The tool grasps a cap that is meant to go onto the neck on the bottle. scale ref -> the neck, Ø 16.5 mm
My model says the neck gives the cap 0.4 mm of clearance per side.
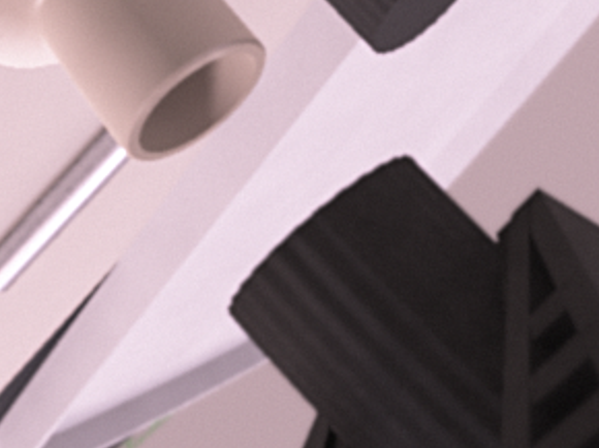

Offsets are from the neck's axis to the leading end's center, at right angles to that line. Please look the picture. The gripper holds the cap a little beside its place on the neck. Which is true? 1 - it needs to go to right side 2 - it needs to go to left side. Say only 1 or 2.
2
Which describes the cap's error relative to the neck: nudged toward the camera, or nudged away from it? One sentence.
It's nudged away from the camera.
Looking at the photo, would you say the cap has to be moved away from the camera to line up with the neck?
No
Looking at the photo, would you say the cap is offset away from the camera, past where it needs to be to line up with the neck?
Yes
